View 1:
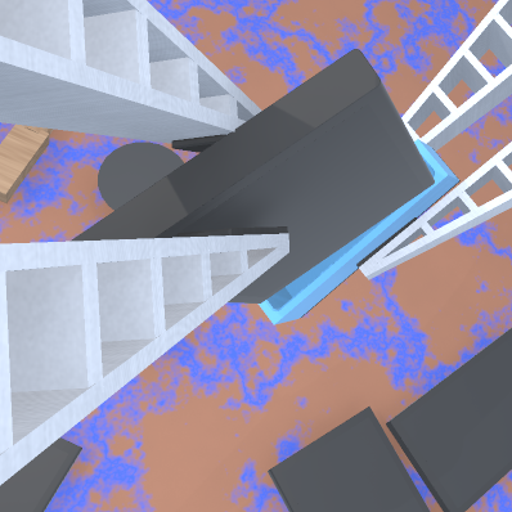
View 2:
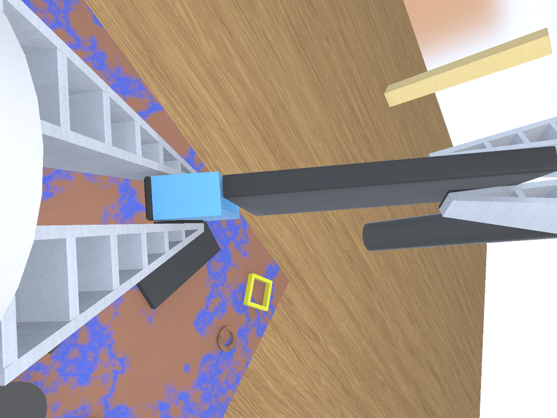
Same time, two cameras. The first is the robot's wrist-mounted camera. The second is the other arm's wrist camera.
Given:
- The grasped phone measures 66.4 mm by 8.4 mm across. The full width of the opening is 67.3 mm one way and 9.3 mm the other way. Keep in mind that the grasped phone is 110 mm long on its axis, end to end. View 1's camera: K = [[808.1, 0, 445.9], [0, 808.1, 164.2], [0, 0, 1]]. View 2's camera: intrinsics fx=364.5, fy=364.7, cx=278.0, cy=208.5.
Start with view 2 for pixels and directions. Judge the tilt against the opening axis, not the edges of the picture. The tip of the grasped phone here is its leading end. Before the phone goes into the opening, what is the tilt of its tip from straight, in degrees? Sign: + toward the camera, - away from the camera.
-7°
